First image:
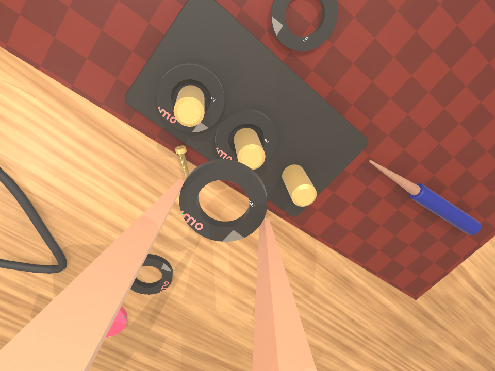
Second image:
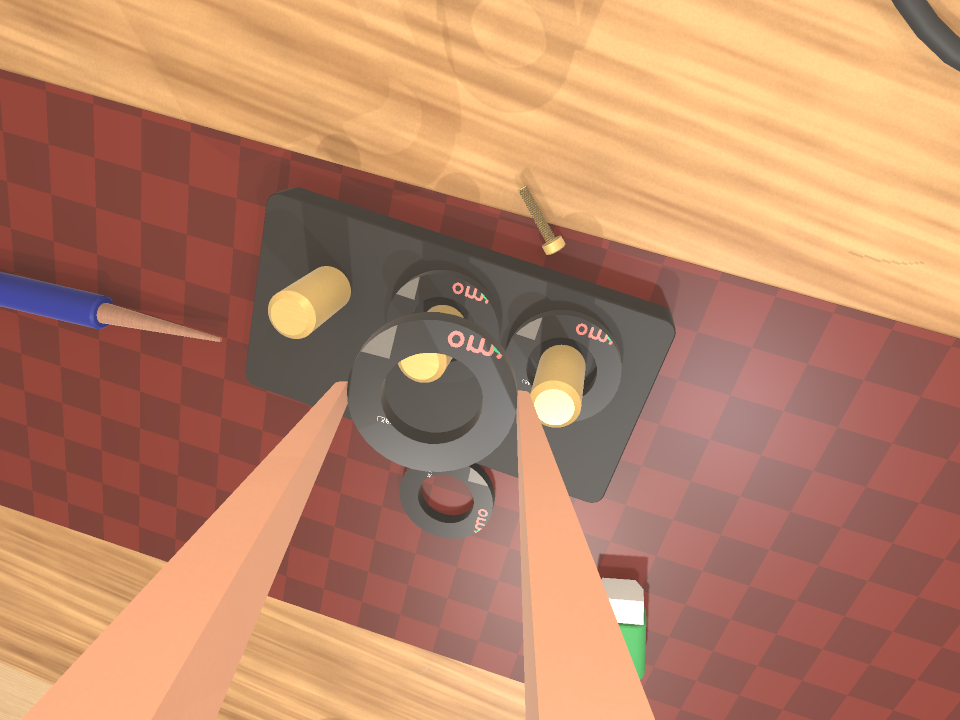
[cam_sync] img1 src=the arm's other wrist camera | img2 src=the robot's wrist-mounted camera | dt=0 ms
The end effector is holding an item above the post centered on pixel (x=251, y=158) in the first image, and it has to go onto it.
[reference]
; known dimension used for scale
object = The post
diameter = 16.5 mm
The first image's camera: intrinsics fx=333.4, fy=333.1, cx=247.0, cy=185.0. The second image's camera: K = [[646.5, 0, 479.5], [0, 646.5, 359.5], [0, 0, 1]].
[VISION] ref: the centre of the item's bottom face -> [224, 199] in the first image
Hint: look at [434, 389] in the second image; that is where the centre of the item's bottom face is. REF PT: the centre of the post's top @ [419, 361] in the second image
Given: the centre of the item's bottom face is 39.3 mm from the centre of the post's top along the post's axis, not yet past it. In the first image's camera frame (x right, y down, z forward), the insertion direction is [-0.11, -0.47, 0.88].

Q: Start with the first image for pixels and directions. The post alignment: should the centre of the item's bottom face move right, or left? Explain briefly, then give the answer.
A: Leading end at [224, 199], post at [251, 158]
Gap along the axis ≈ 39.3 mm
Pushed straight on, it lands at [220, 165]
Its miss has a component of 31.7 px left
Scale that way ≈ 1.71 px/mm
Offset = 31.7 / 1.71 = 18.5 mm
Answer: right

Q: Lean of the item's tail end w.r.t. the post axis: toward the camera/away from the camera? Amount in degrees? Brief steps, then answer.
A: Leading end at [224, 199]
10 mm back along its center line: [222, 208]
If it were straight, that would be at [225, 210]
The difference has a component of 1.8 px toward the camera
At about 1.87 px/mm, that's 1.8 / 1.87 = 1.0 mm
Its tail end leans asin(1.0 / 10) = 6° that way, so its leading end points away from the camera
Answer: toward, 6°

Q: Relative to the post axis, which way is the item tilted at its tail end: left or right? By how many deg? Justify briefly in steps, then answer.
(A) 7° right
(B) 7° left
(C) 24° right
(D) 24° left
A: Leading end at [224, 199]
10 mm back along its center line: [222, 208]
If it were straight, that would be at [225, 210]
The difference has a component of 2.8 px left
At about 2.21 px/mm, that's 2.8 / 2.21 = 1.3 mm
Its tail end leans asin(1.3 / 10) = 7° that way, so its leading end points right
Answer: B

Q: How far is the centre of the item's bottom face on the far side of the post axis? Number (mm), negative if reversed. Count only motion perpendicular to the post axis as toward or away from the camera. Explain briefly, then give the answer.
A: The first image: leading end at [224, 199], post at [251, 158]
The second image: leading end at [434, 389], post at [419, 361]
Let g be the gap along the axis, d the offset away from the first image's camera, and s the offset to the right in the first image
s ≈ -18.5 mm
In the first image it looks 14.6 mm out along the axis: 0.41 g + 0.9 d + 0.1 s = 14.6
In the second image it looks 3.6 mm out along the axis: 0.48 g - 0.34 d + 0.81 s = 3.6
Solving: g = 39.1 mm, d = 0.5 mm
Answer: 0.5

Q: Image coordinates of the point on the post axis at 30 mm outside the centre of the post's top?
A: [259, 182]

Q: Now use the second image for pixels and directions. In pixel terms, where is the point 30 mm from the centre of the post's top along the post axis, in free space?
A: [389, 404]

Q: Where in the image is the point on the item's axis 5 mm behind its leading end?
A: [432, 398]

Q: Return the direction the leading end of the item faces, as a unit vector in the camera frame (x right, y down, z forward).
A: [0.03, -0.40, 0.91]

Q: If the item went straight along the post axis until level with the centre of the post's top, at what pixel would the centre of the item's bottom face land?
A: [467, 333]

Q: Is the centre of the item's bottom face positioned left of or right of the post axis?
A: right

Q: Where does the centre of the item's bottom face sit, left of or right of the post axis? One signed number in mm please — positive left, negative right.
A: -15.3
